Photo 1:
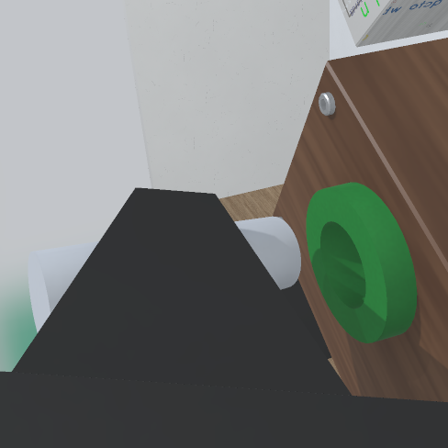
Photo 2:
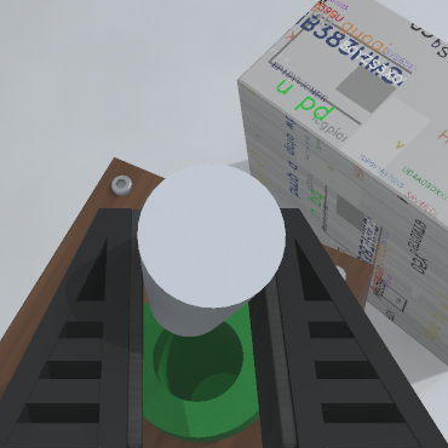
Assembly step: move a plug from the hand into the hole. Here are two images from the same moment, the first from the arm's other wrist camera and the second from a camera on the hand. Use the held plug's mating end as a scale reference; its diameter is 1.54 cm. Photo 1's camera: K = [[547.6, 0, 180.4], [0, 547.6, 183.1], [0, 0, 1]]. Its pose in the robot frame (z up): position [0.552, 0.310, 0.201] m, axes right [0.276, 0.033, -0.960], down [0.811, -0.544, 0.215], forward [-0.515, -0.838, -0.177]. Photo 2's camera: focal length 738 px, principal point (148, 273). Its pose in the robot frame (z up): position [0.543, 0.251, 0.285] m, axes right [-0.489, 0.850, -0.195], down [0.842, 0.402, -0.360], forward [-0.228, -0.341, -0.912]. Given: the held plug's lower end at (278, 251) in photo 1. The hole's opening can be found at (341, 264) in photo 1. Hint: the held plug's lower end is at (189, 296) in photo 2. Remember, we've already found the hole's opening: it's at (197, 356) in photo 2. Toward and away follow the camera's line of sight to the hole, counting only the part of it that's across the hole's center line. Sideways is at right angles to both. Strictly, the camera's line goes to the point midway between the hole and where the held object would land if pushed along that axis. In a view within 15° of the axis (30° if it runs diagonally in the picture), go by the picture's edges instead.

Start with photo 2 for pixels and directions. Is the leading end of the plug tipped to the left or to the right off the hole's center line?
Left
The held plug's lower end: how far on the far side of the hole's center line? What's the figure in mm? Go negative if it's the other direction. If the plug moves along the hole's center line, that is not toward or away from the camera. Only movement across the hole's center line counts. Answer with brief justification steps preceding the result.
Photo 2: leading end at (189, 296), hole at (197, 356)
Photo 1: leading end at (278, 251), hole at (341, 264)
Let g be the gap along the axis, d the offset away from photo 2's camera, and s the offset to the right in photo 2
s ≈ 3.2 mm
In photo 2 it looks 9.7 mm out along the axis: 0.29 g + 0.96 d - 0.04 s = 9.7
In photo 1 it looks 10.5 mm out along the axis: 0.91 g + 0.39 d - 0.13 s = 10.5
Solving: g = 8.7 mm, d = 7.6 mm
Answer: +7.6
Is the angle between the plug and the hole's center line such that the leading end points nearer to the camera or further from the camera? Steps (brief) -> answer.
Leading end at (189, 296)
30 mm back along its center line: (201, 262)
If it were straight, that would be at (156, 221)
The difference has a component of 52.0 px nearer to the camera
At about 6.83 px/mm, that's 52.0 / 6.83 = 7.6 mm
Its back end leans asin(7.6 / 30) = 15° that way, so its leading end points further from the camera
Answer: Further
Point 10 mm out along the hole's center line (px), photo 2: (189, 340)
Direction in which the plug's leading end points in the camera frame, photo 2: [0.00, 0.18, 0.98]
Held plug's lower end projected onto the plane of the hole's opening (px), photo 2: (196, 312)
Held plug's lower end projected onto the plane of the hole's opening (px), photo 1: (319, 241)
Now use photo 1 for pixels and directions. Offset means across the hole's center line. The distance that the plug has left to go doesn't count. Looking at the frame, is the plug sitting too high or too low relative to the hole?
Too high
